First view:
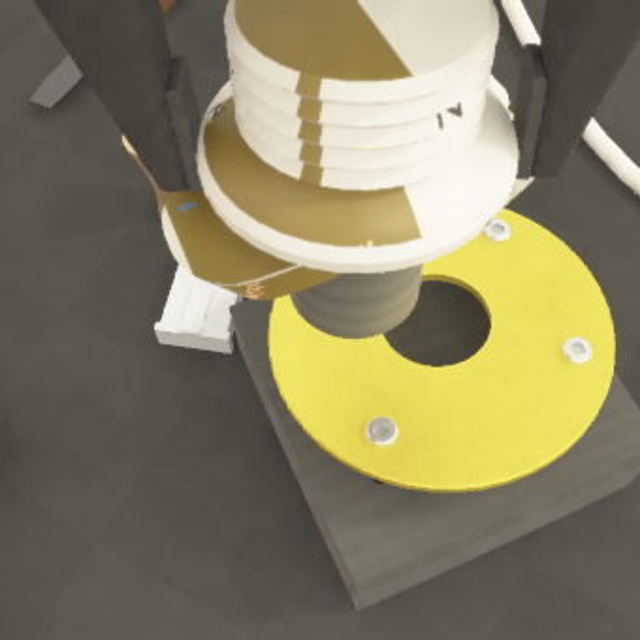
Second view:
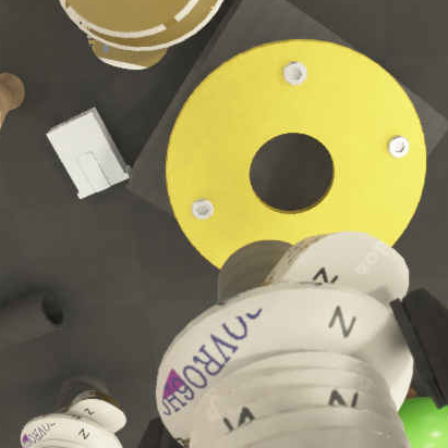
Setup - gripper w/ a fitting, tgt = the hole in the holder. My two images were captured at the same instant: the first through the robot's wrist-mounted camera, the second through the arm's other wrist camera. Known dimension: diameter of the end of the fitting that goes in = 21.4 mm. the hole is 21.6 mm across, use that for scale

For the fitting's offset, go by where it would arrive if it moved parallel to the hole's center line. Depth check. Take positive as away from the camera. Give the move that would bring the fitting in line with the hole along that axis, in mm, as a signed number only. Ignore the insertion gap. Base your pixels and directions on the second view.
-14
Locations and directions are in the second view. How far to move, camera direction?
14 mm toward the camera.
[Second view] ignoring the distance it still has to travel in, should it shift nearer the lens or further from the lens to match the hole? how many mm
nearer the lens, 14 mm
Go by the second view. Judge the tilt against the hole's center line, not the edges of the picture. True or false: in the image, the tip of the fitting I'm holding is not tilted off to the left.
False
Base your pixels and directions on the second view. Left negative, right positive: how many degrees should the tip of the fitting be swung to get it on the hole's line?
3°
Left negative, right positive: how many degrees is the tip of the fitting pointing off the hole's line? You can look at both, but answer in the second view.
-3°
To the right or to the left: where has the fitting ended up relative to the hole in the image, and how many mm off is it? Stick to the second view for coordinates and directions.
To the left, 11 mm
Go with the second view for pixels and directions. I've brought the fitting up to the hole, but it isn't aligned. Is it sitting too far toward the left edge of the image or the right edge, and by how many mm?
The left edge, 11 mm
